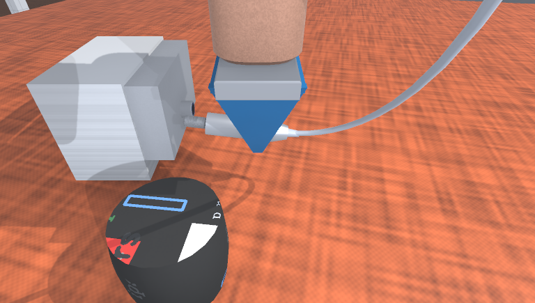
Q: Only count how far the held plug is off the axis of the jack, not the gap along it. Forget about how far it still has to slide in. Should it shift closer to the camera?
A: No
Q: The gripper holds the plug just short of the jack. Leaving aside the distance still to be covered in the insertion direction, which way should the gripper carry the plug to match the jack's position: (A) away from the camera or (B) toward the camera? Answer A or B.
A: A
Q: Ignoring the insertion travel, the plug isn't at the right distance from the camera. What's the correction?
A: Move it farther from the camera.
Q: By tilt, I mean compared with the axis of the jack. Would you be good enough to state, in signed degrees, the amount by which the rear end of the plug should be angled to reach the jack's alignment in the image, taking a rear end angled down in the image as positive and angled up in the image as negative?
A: -7°
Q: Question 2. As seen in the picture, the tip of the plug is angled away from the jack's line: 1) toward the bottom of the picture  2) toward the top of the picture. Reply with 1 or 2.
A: 2
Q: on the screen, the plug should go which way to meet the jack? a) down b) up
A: b
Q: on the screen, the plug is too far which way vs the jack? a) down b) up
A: a
